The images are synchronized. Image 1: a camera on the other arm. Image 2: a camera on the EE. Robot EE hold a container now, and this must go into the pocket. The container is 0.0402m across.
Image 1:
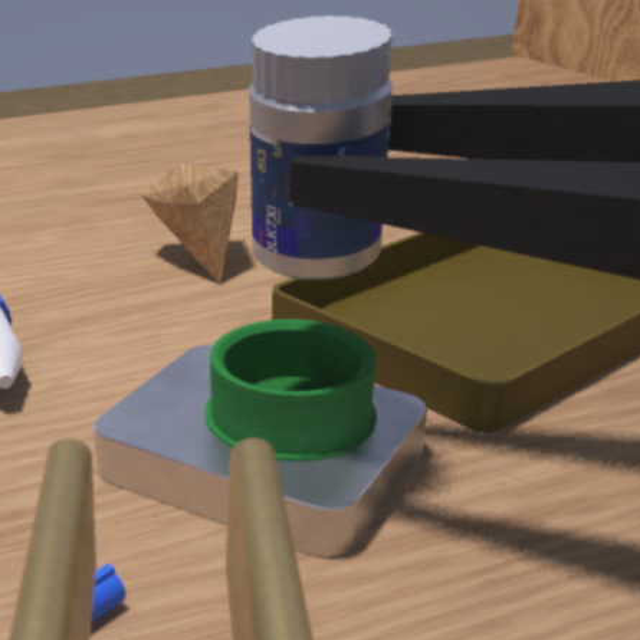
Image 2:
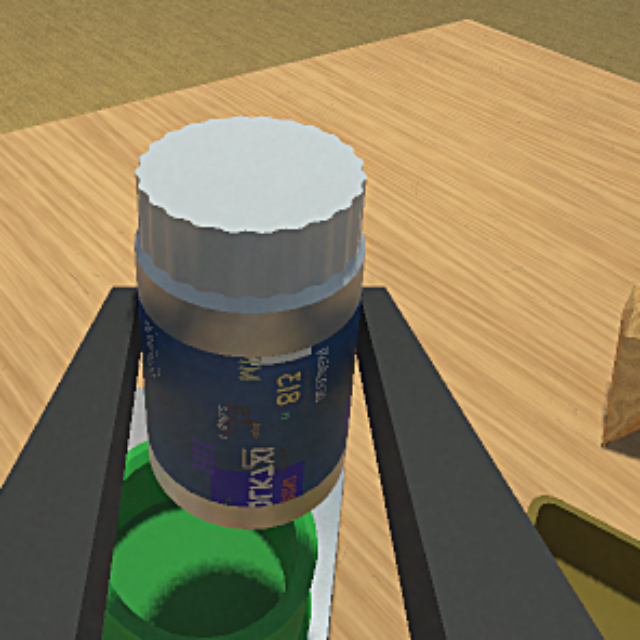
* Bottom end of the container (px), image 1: (315, 252)
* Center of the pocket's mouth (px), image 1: (292, 354)
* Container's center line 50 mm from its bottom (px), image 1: (319, 94)
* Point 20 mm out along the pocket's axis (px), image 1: (294, 299)
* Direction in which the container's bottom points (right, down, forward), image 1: [0.08, 0.79, 0.61]
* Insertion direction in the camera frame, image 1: [0.03, 0.85, 0.53]
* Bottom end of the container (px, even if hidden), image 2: (246, 445)
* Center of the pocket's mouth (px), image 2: (200, 527)
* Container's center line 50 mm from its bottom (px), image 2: (249, 246)
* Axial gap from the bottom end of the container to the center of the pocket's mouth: 34 mm
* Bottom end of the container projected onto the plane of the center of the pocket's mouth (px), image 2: (229, 548)
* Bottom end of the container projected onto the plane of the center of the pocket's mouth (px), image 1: (310, 347)
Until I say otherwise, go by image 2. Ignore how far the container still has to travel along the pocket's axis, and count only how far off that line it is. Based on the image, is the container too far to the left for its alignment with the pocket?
No
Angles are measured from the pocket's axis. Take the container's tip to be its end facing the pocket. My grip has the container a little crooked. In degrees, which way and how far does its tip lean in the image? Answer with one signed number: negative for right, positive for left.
-6°
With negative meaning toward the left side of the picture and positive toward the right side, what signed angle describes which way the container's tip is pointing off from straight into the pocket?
+6°
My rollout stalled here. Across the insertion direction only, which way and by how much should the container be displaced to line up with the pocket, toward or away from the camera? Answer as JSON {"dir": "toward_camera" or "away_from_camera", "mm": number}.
{"dir": "away_from_camera", "mm": 4}
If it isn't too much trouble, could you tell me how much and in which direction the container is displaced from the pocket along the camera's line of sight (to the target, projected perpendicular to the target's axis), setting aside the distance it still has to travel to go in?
4 mm toward the camera
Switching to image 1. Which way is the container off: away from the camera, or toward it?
away
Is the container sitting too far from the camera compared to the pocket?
Yes
